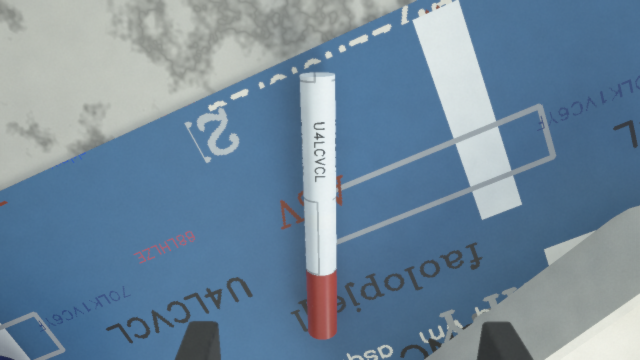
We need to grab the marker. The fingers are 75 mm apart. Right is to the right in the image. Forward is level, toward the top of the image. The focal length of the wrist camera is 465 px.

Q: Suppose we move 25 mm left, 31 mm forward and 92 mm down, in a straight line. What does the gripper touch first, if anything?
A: Nothing

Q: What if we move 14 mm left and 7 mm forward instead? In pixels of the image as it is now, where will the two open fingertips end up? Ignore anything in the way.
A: (170, 331) and (432, 331)

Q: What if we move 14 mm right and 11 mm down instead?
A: (273, 325) and (511, 325)
